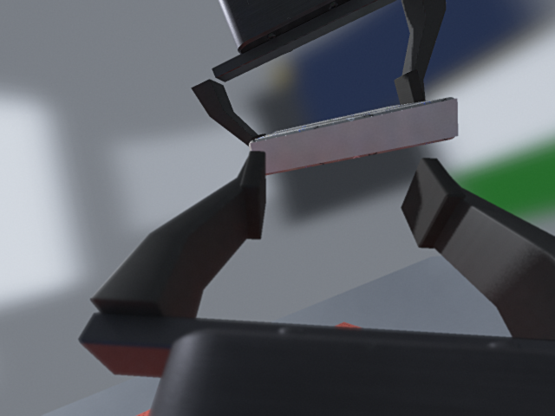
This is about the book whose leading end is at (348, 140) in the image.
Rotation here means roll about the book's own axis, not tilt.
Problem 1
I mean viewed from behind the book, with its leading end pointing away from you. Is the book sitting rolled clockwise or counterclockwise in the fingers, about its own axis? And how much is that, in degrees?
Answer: Counterclockwise, 10°

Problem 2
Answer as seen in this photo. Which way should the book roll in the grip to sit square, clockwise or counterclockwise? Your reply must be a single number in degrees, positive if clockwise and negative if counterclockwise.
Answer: -10

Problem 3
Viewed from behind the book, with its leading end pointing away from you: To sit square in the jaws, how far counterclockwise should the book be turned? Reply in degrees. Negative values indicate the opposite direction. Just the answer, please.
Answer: -10
